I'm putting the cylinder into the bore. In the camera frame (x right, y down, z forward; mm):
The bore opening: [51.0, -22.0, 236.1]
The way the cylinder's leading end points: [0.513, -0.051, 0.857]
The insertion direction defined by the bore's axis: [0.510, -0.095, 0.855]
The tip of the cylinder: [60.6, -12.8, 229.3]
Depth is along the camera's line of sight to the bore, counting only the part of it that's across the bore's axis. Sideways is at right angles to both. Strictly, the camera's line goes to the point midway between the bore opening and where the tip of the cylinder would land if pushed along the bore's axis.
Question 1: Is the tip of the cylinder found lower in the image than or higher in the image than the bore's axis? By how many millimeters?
10 mm lower
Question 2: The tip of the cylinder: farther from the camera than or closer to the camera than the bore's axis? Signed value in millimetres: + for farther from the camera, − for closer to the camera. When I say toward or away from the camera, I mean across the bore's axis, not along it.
-11
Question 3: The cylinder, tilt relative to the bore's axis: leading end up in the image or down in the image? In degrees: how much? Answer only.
3° down
